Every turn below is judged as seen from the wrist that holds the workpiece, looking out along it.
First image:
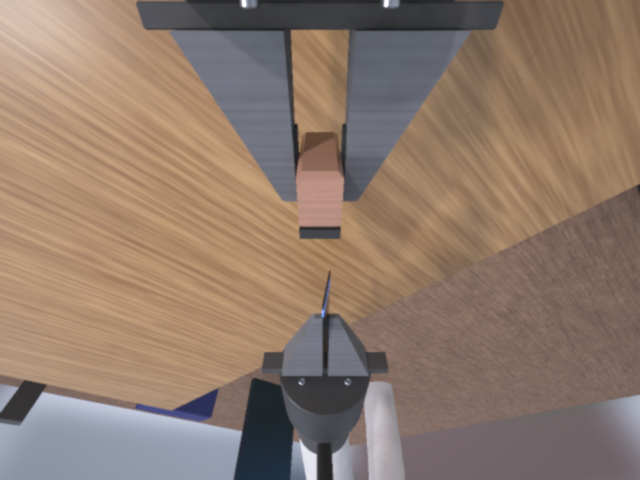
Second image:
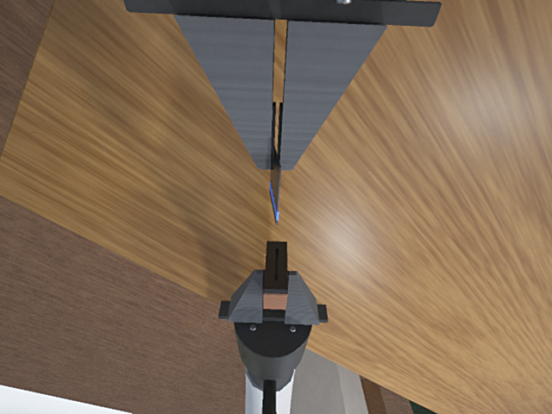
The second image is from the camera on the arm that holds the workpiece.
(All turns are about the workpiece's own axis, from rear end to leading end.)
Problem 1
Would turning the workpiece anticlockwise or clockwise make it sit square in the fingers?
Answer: clockwise
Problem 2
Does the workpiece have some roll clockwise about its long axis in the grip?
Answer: no
